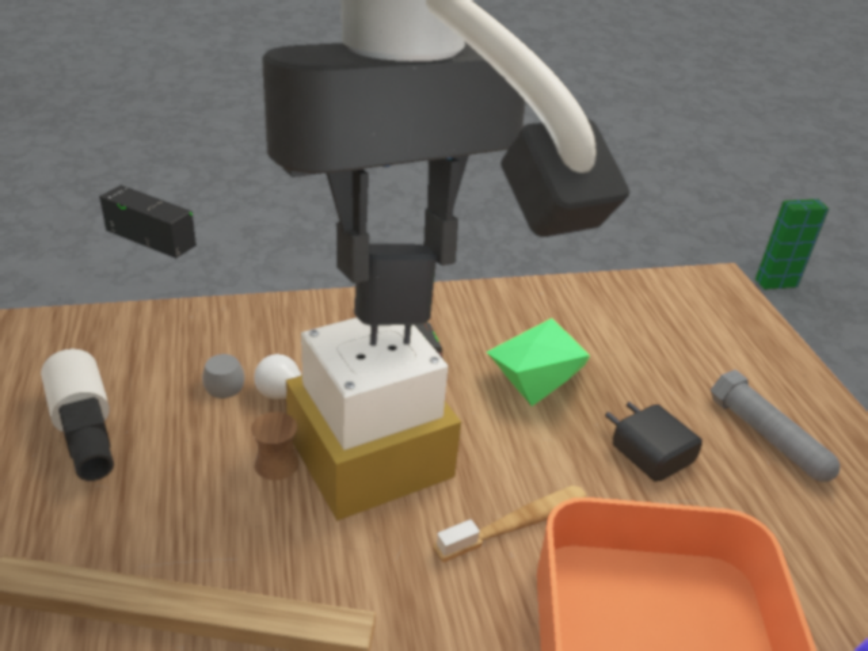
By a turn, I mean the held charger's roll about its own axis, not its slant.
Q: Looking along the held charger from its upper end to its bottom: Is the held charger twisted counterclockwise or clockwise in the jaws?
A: Clockwise
